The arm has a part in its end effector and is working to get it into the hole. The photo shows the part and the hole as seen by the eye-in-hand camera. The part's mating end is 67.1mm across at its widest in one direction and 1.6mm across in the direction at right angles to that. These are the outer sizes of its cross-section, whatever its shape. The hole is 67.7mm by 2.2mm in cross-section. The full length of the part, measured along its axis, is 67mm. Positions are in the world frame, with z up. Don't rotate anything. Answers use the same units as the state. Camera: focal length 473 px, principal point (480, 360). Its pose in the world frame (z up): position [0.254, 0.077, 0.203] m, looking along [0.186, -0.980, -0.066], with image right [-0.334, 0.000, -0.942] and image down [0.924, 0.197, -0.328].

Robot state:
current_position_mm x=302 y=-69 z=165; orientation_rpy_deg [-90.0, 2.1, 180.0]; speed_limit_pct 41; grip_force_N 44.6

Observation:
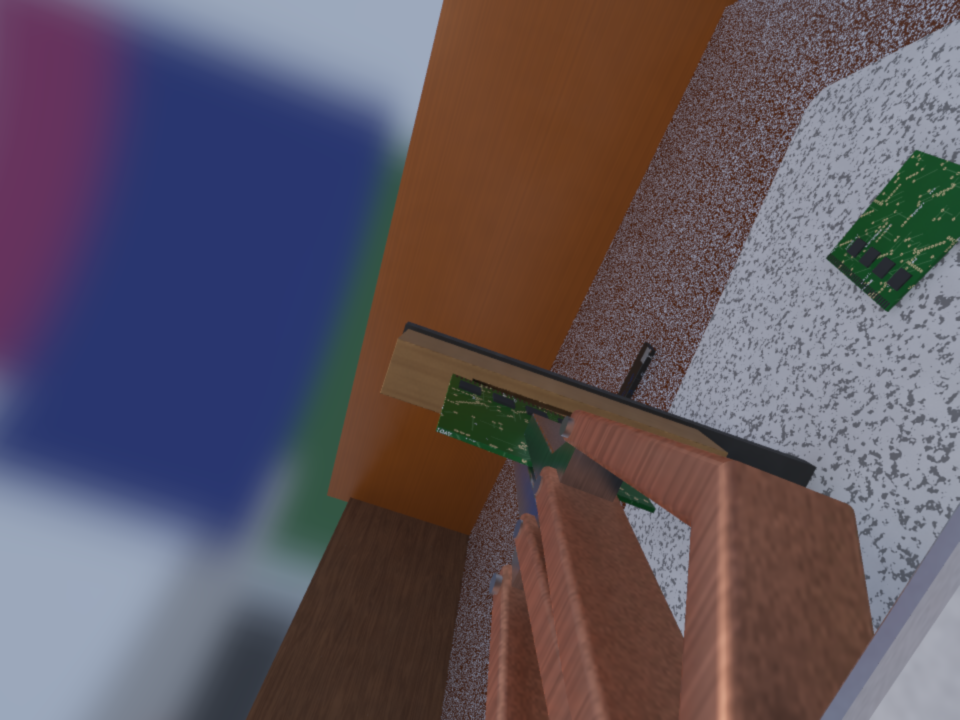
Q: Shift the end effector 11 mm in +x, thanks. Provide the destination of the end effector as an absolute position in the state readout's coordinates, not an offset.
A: x=313 y=-69 z=165
